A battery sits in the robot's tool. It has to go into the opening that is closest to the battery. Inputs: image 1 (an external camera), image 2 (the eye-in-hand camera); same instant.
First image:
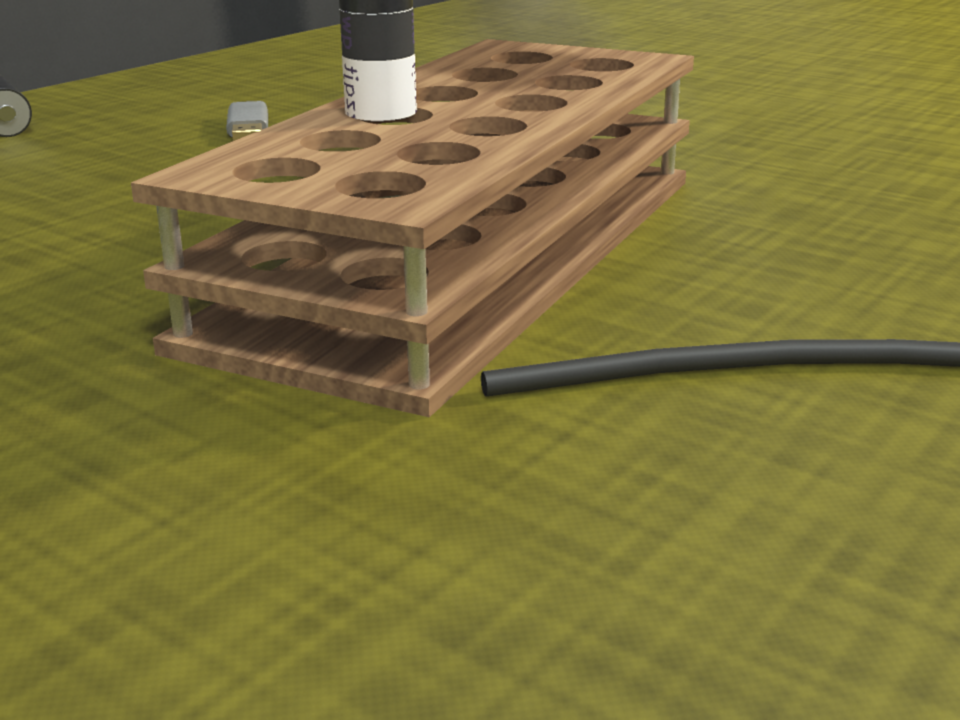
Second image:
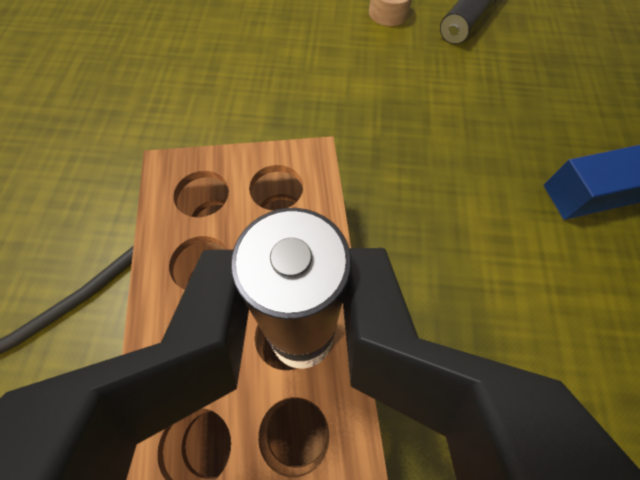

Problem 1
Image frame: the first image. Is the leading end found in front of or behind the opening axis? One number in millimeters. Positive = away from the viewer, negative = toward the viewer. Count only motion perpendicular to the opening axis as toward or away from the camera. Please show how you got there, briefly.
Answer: Leading end at (381, 112), opening at (395, 115)
Gap along the axis ≈ 0.2 mm
Pushed straight in, it lands at (381, 113)
Its miss has a component of 2.6 px away from the viewer
Scale that way ≈ 0.83 px/mm
Offset = 2.6 / 0.83 = 3.1 mm
=> 3.1
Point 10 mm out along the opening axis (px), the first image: (393, 81)
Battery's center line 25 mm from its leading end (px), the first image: (377, 26)
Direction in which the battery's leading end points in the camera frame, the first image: [0.01, 0.90, 0.43]
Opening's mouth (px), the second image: (287, 336)
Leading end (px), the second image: (302, 336)
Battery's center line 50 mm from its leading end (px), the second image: (296, 292)
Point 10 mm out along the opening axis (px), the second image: (285, 330)
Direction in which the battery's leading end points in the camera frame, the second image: [-0.02, 0.42, 0.91]
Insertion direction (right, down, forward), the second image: [-0.02, 0.42, 0.91]
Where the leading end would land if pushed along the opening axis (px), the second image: (302, 336)
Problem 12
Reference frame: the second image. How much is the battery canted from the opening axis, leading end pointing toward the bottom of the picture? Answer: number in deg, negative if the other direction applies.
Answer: 0
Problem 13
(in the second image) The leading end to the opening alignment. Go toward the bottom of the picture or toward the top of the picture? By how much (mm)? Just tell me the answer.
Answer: 0.0 mm
